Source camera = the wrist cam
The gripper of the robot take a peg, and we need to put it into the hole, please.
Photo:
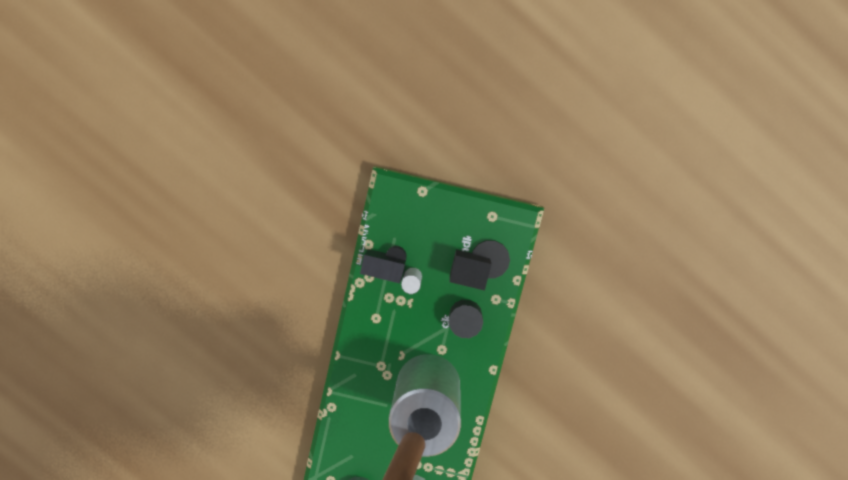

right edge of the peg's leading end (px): [425, 446]

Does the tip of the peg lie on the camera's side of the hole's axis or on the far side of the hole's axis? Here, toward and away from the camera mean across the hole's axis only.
far side

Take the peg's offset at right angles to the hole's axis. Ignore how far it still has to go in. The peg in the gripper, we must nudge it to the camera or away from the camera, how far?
To the camera, 3.4 mm.
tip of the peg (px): [413, 444]

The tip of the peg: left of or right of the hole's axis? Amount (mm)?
1.4 mm left

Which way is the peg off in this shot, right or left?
It's off to the left.
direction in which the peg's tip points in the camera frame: [0.17, -0.16, 0.97]
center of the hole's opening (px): [424, 424]

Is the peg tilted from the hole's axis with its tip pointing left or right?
right

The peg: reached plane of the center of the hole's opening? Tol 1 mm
yes
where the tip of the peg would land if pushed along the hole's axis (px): [413, 442]
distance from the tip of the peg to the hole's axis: 3.7 mm
